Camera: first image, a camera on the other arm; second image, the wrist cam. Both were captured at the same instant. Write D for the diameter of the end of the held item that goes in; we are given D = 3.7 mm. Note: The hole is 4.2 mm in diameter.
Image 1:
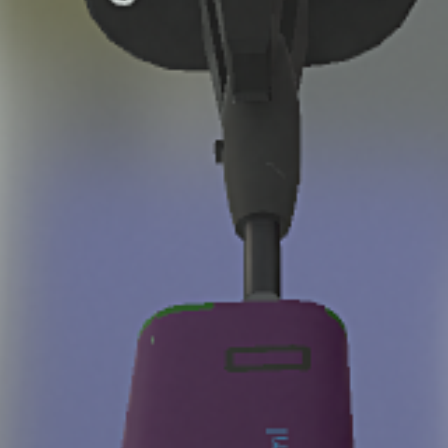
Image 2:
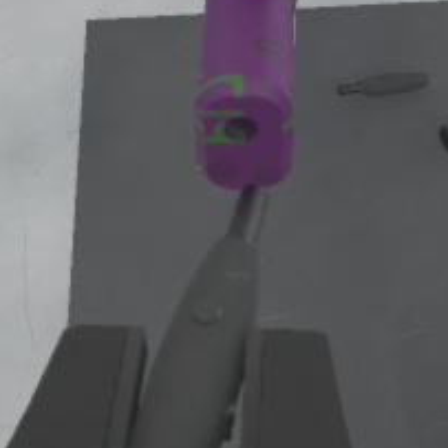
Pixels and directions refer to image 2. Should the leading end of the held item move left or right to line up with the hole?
left

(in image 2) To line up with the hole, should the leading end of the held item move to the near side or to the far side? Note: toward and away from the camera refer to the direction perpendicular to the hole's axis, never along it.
near side

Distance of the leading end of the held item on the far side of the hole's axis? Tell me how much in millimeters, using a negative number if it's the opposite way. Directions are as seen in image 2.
4.0

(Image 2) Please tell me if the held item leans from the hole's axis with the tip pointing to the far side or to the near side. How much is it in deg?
0°

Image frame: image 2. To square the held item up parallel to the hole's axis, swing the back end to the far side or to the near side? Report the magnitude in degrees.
0°

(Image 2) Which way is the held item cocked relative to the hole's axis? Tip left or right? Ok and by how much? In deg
13° right

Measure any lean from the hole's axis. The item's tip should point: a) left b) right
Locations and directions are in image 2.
a
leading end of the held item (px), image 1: (262, 302)
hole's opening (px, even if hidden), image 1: (215, 338)
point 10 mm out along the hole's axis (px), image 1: (220, 262)
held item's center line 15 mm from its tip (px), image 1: (262, 179)
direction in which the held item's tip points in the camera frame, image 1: [0.07, 0.69, -0.72]
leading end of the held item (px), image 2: (255, 194)
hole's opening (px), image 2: (240, 129)
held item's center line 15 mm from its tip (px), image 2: (219, 304)
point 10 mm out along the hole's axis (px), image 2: (237, 195)
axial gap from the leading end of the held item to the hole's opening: 6.3 mm
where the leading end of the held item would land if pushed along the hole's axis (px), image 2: (256, 153)
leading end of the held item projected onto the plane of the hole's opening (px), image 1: (261, 351)
